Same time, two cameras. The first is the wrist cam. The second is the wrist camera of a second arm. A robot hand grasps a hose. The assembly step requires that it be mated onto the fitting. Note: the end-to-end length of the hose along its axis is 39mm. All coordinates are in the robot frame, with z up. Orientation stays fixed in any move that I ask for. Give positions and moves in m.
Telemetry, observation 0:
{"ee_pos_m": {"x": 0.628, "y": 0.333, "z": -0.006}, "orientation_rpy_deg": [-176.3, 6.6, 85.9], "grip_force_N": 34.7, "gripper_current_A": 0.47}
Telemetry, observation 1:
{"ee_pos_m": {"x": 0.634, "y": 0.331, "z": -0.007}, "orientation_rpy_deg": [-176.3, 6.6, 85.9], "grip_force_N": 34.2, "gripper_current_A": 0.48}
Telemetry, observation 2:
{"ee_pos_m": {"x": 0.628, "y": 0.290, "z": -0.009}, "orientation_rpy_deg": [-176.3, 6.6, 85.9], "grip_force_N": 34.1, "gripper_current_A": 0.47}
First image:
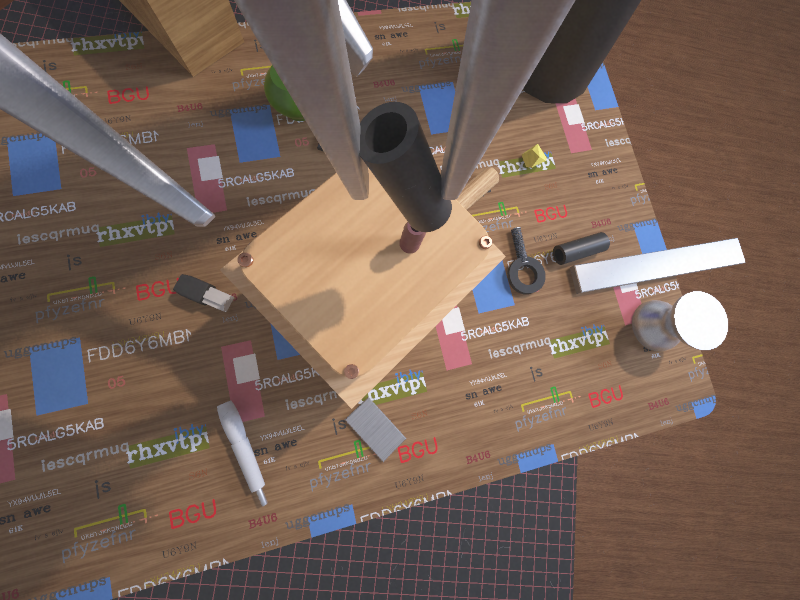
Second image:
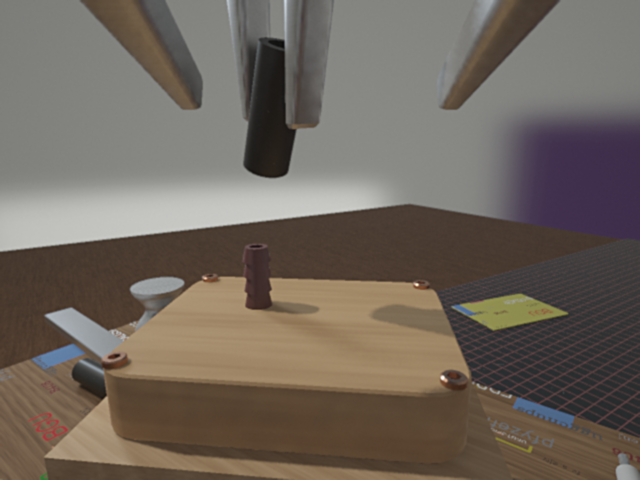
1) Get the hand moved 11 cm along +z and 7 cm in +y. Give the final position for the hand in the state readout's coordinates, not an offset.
{"x": 0.628, "y": 0.360, "z": 0.101}
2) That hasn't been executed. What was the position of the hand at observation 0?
{"x": 0.628, "y": 0.333, "z": -0.006}
